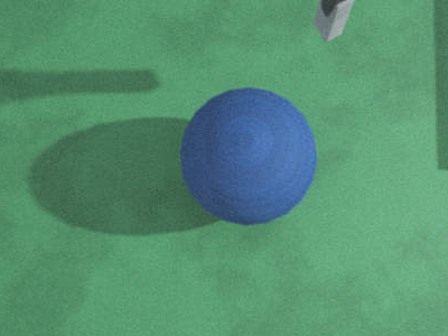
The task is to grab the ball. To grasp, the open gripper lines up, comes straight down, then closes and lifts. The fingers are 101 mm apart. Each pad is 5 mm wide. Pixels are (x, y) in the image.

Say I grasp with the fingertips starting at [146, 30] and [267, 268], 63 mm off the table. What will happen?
The fingers miss it, and close on air.
